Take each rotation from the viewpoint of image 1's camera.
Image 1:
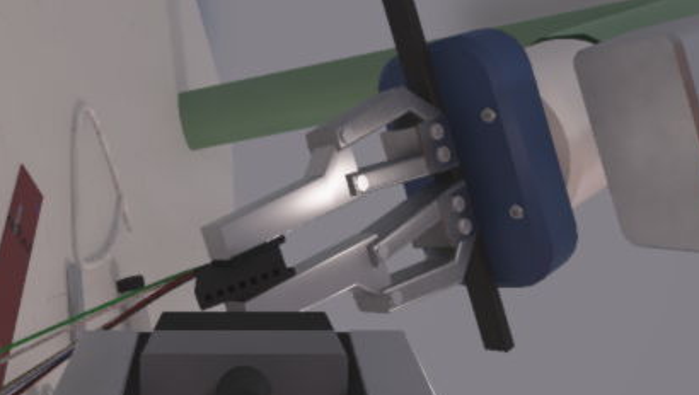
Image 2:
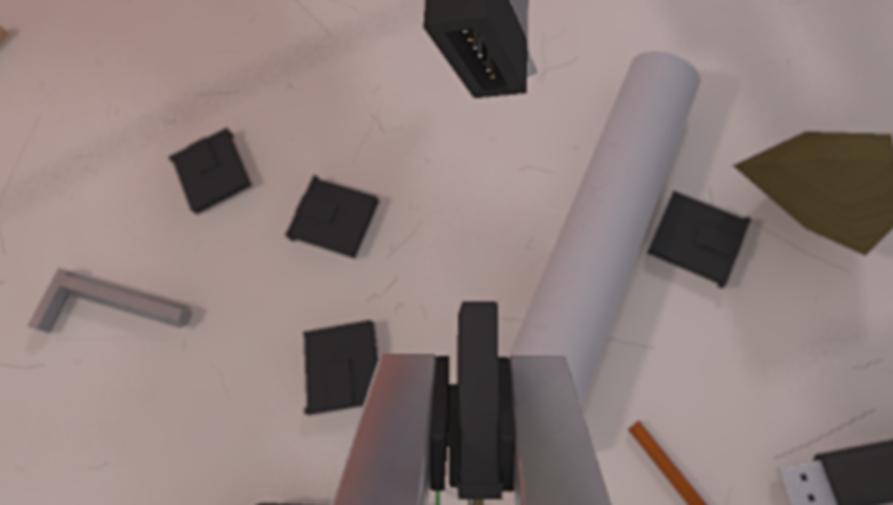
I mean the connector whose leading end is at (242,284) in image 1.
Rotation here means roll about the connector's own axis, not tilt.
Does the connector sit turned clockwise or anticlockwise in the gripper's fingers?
anticlockwise
